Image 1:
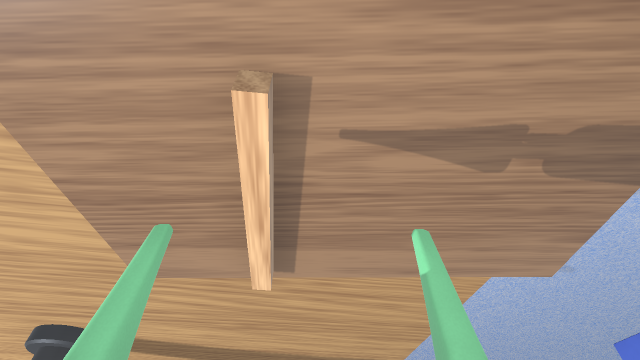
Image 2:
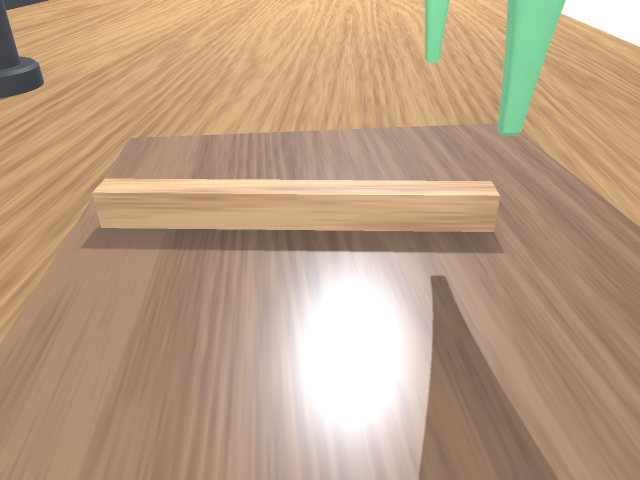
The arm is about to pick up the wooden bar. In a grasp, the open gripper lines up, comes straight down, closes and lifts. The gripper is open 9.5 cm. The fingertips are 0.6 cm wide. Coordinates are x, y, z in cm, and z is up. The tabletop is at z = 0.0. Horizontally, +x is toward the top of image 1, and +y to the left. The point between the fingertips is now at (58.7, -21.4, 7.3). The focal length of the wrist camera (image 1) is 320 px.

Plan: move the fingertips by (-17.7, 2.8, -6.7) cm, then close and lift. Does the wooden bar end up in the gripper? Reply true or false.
false
